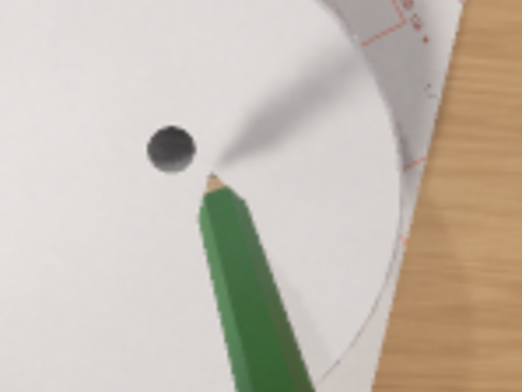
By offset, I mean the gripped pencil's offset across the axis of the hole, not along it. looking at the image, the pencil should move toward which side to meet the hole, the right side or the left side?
the left side

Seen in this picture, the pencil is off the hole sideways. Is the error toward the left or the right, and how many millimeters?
Toward the right, 8.7 mm

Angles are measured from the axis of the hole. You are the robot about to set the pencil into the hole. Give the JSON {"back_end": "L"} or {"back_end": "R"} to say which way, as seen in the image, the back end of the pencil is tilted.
{"back_end": "R"}

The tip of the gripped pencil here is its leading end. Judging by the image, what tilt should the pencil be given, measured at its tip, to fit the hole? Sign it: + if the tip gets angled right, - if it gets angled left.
7°

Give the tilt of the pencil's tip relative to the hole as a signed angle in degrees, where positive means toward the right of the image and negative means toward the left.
-7°

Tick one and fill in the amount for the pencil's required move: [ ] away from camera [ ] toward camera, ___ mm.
Toward camera, 3.4 mm

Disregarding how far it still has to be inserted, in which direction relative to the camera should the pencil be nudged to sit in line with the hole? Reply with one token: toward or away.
toward
